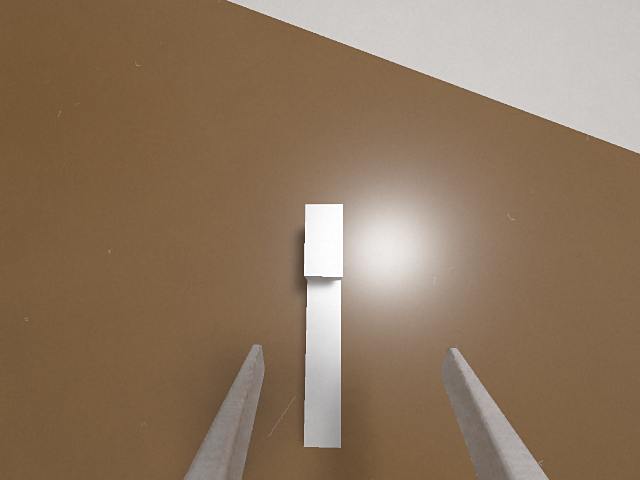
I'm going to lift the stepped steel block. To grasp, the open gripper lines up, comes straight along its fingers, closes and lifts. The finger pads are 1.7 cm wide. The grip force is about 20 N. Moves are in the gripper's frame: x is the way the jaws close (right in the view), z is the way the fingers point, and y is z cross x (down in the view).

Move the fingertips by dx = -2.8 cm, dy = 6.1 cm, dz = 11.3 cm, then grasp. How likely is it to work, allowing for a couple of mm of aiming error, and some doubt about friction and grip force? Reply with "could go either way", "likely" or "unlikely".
likely
